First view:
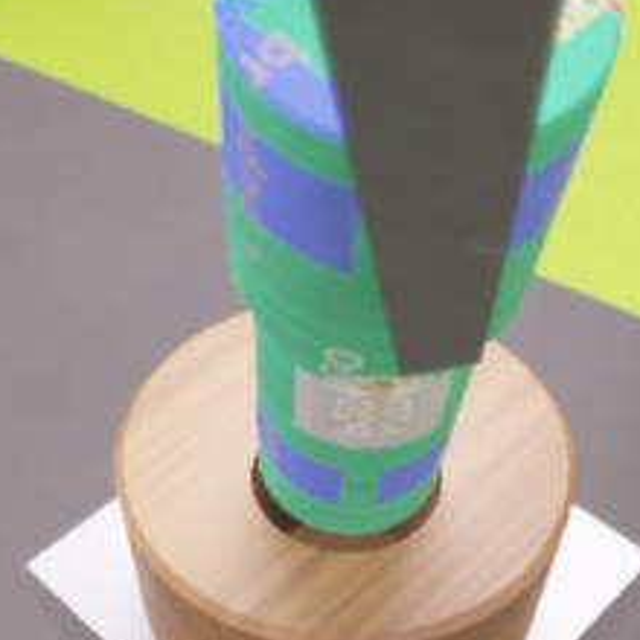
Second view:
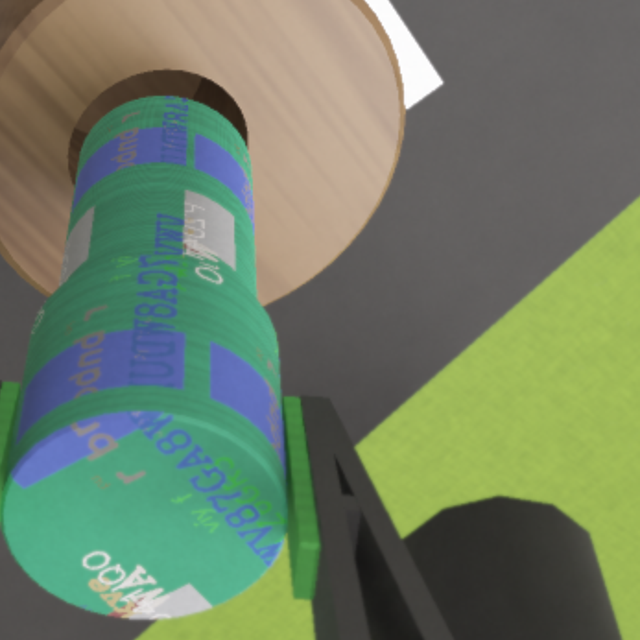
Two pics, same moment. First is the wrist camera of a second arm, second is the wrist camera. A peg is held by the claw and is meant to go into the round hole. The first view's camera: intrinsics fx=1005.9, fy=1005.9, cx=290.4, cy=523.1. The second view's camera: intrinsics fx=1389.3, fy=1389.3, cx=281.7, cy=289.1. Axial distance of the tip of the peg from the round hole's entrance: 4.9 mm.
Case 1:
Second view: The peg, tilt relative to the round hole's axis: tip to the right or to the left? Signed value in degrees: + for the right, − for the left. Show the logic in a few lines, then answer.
Tip at (165, 167)
50 mm back along its center line: (155, 346)
If it were straight, that would be at (238, 344)
The difference has a component of 77.5 px to the left
At about 7.07 px/mm, that's 77.5 / 7.07 = 11.0 mm
Its rear end leans asin(11.0 / 50) = 13° that way, so its tip points to the right
=> +13
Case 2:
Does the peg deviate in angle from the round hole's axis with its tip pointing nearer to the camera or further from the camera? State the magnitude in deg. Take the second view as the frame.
further, 5°
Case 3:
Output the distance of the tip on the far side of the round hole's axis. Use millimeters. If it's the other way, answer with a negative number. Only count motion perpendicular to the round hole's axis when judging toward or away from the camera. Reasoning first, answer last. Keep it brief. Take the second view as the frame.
The second view: tip at (165, 167), round hole at (159, 152)
The first view: tip at (348, 455), round hole at (346, 474)
Let g be the gap along the axis, d the offset away from the second view's camera, and s the offset to the right in the second view
s ≈ 0.0 mm
In the second view it looks 2.7 mm out along the axis: 0.53 g + 0.85 d = 2.7
In the first view it looks 0.1 mm across the axis (right is positive): 0.84 d - 0.55 s = 0.1
Solving: g = 4.9 mm, d = 0.1 mm
=> +0.1
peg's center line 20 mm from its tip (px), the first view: (357, 391)
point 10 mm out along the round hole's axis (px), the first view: (348, 434)
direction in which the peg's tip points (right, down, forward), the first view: [-0.02, 0.39, 0.92]
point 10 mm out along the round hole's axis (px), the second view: (171, 182)
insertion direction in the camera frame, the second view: [-0.27, -0.57, 0.77]
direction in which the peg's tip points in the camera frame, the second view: [-0.04, -0.58, 0.82]
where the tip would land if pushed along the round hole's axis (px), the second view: (159, 153)
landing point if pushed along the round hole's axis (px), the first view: (347, 474)
